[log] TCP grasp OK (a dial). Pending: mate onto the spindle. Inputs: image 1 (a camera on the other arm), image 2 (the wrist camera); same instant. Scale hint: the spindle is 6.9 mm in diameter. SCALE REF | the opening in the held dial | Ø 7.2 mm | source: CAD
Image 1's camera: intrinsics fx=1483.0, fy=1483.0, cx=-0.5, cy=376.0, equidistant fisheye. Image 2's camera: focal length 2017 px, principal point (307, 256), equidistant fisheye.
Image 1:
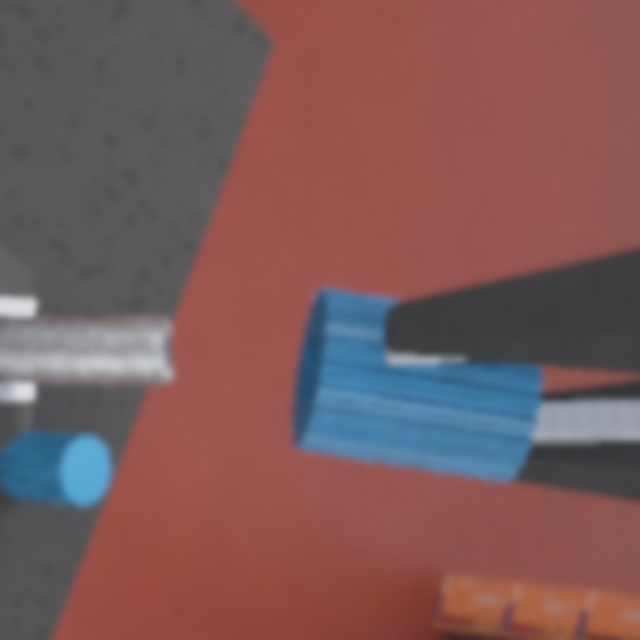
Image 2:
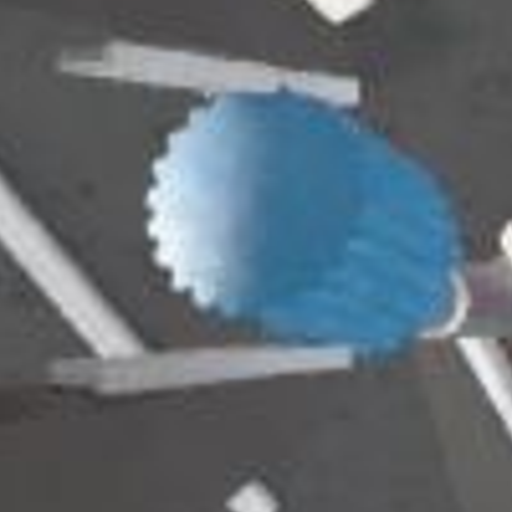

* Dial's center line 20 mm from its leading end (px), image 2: (268, 206)
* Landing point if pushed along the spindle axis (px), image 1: (171, 366)
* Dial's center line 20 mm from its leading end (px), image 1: (493, 398)
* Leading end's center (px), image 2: (360, 253)
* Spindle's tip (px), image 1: (171, 351)
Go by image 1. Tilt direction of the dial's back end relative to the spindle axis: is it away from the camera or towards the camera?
Away
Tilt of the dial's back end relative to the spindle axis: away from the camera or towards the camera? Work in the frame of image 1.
Away
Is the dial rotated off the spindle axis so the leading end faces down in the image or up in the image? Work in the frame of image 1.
Up
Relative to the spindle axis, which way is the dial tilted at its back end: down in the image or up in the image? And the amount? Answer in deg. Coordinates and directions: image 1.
Down, 8°
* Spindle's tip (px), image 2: (428, 299)
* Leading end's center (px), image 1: (308, 368)
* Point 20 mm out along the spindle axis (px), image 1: (369, 354)
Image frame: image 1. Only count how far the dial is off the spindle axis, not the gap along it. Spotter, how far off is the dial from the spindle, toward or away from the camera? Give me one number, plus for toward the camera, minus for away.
-3 mm
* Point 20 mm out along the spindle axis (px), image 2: (328, 295)
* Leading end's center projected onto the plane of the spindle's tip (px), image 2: (428, 259)
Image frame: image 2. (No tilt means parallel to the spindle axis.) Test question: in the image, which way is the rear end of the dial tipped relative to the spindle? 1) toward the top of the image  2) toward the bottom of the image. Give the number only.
1
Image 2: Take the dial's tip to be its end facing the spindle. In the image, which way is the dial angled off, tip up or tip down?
Tip down
